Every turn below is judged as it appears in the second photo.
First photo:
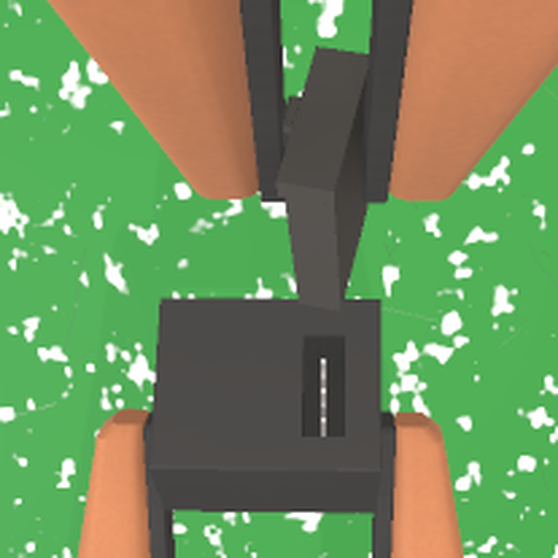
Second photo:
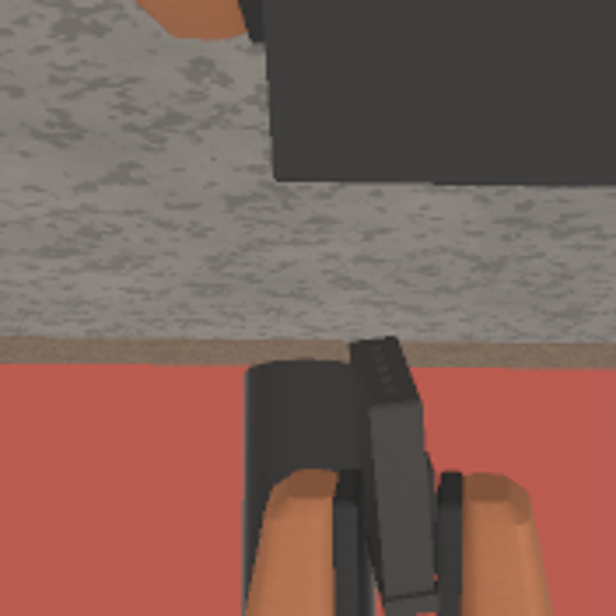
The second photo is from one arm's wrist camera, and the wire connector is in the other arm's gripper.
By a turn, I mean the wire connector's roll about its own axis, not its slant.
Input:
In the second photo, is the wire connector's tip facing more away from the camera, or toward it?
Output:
Toward
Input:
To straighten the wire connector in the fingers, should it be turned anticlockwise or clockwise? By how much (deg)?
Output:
13° clockwise
